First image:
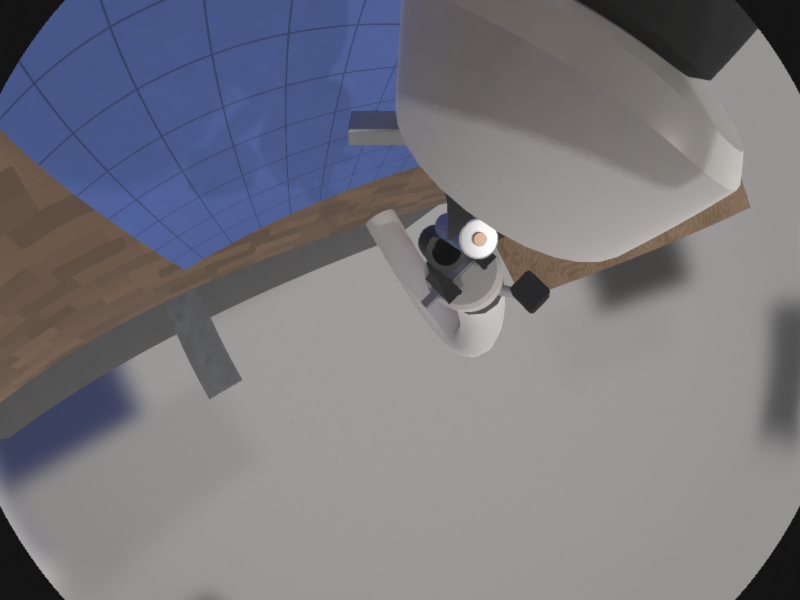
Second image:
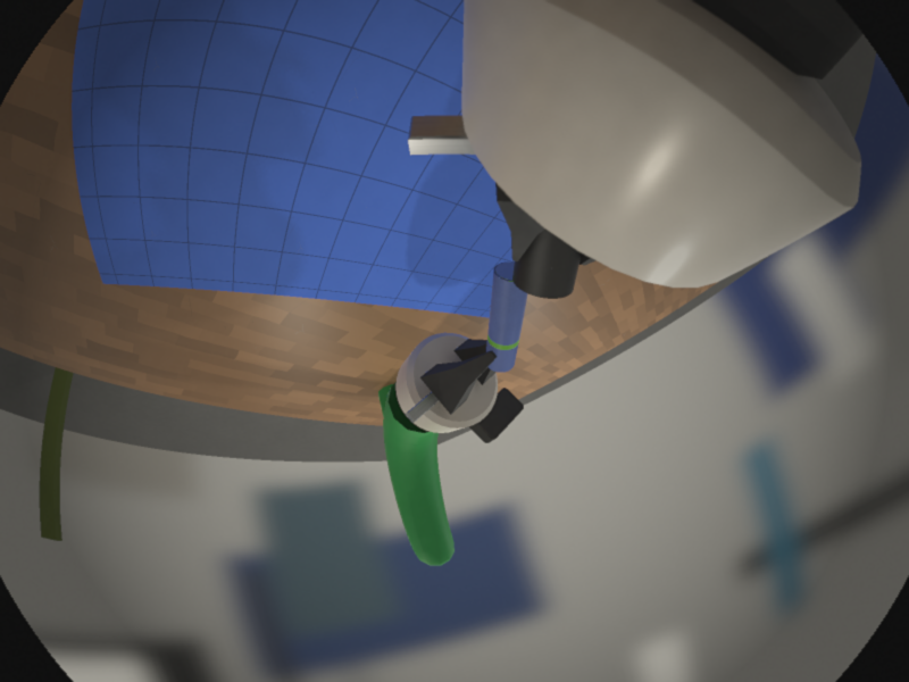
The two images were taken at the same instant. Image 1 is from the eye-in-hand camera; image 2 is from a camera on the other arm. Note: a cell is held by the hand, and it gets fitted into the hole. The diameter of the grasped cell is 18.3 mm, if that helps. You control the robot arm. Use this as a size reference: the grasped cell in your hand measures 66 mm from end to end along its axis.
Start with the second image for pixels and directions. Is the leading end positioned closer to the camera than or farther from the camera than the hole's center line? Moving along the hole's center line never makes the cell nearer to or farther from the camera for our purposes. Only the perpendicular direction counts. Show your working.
The second image: leading end at [512, 270], hole at [543, 282]
The first image: leading end at [448, 226], hole at [446, 251]
Let g be the gap along the axis, d the offset away from the second image's camera, and s the offset to the right in the second image
s ≈ -15.0 mm
In the second image it looks -2.6 mm out along the axis: 0.89 g - 0.46 d - 0.03 s = -2.6
In the first image it looks -9.6 mm out along the axis: 0.35 g - 0.92 d + 0.15 s = -9.6
Solving: g = 0.9 mm, d = 8.3 mm
Answer: Farther
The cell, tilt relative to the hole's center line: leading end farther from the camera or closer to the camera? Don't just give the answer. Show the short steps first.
Leading end at [512, 270]
50 mm back along its center line: [502, 344]
If it were straight, that would be at [502, 349]
The difference has a component of 5.0 px farther from the camera
At about 1.12 px/mm, that's 5.0 / 1.12 = 4.5 mm
Its tail end leans asin(4.5 / 50) = 5° that way, so its leading end points closer to the camera
Answer: Closer
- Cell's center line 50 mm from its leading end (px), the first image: [469, 234]
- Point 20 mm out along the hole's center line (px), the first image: [455, 258]
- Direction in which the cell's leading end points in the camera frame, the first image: [-0.04, -0.33, 0.94]
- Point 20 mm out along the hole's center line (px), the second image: [536, 317]
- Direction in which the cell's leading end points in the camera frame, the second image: [0.00, -0.71, -0.70]
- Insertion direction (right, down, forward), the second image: [0.01, -0.77, -0.64]
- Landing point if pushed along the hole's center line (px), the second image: [512, 269]
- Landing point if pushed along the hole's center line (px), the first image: [448, 226]
